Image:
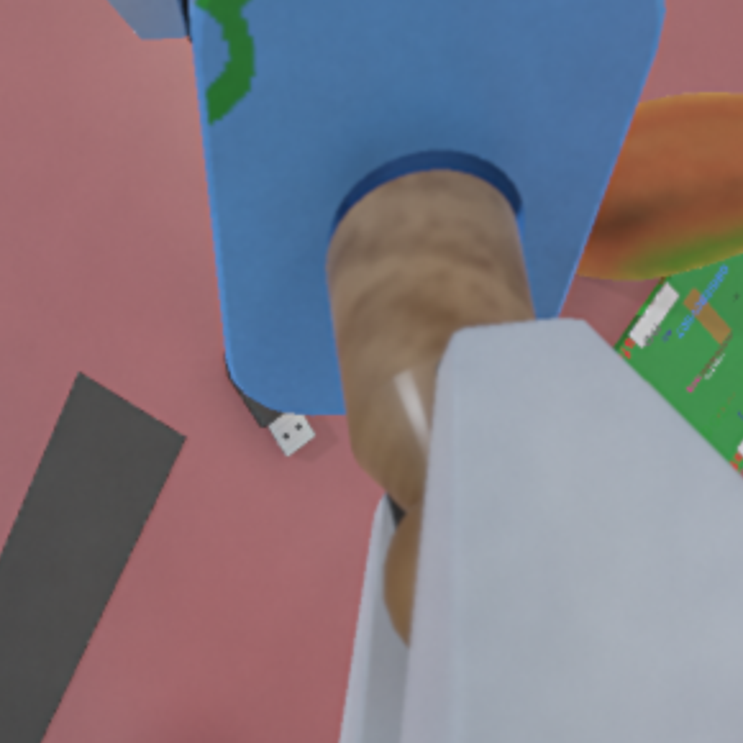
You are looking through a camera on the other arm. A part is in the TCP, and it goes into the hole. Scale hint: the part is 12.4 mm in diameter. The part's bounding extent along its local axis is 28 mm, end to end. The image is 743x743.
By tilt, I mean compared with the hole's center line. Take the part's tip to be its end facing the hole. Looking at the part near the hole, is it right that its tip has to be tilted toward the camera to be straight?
Yes
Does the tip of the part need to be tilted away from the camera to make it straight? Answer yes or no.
no
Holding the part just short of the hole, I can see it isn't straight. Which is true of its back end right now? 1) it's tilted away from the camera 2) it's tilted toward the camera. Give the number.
2
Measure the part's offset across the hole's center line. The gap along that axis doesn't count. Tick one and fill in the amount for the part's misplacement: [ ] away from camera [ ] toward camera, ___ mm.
Toward camera, 1.9 mm
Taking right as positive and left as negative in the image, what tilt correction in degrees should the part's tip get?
3.4°
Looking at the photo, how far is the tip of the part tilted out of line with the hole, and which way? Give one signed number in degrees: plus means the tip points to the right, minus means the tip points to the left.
-3.4°
